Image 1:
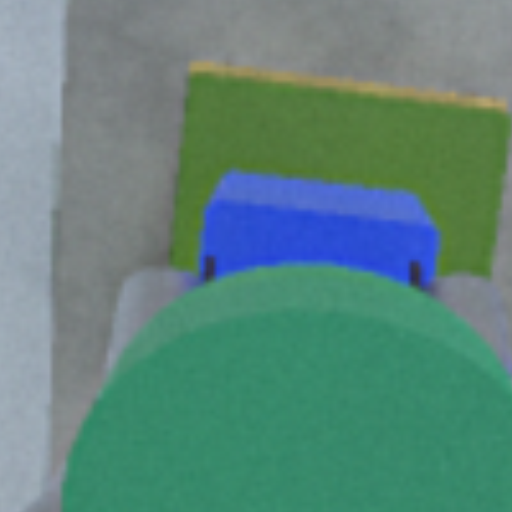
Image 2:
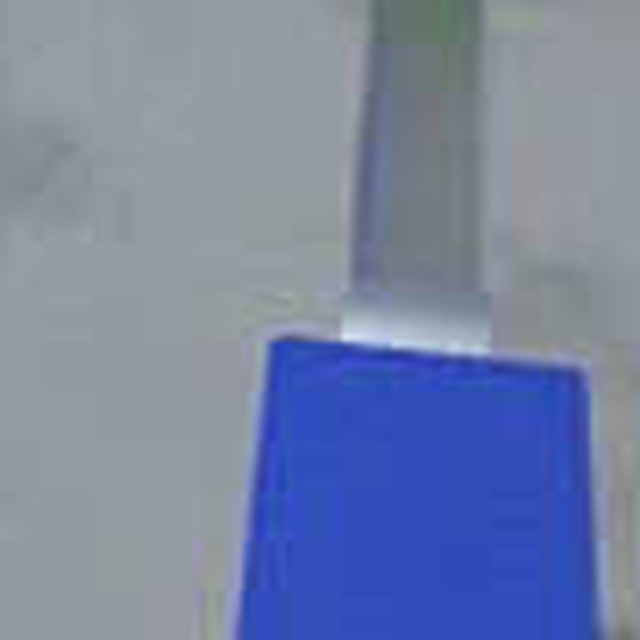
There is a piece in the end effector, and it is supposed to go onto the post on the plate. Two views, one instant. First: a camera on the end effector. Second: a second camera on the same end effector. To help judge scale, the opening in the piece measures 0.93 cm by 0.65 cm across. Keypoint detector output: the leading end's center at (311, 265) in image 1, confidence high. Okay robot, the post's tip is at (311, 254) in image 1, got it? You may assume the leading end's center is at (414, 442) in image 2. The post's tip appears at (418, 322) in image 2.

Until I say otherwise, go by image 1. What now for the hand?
It's lined up and straight, so guide it straight on.

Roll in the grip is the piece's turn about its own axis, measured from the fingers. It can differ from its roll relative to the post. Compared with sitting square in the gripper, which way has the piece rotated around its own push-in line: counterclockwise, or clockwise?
It has rotated clockwise, by 5.7 degrees.
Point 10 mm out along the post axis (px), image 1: (311, 269)
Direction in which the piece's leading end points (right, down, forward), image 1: [-0.03, -0.20, 0.98]
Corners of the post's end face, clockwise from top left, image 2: (349, 277), (499, 292), (485, 365), (338, 350)
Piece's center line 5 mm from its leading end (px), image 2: (411, 530)
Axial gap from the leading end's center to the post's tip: 0.0075 m
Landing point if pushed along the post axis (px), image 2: (418, 321)
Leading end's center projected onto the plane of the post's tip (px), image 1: (312, 254)
